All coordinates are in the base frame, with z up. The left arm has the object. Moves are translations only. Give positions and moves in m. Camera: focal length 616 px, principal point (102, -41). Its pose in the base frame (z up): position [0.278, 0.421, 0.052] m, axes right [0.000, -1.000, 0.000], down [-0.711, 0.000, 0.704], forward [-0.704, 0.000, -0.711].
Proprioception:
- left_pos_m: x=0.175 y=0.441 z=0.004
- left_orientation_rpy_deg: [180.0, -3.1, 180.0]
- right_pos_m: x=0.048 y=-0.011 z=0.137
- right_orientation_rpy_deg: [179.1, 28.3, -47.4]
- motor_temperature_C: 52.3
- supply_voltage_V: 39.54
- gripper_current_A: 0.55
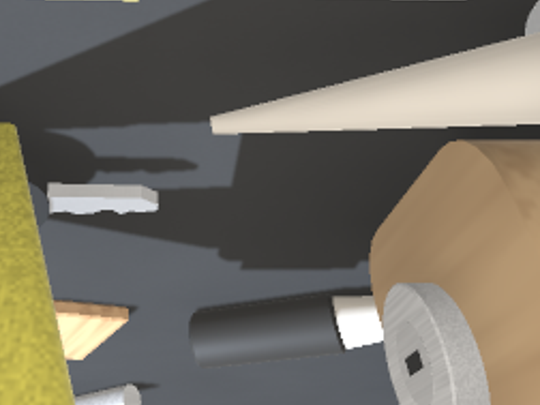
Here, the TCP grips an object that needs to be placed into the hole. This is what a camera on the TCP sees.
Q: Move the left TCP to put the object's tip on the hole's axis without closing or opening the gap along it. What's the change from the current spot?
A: x=-0.016 y=0.000 z=0.020
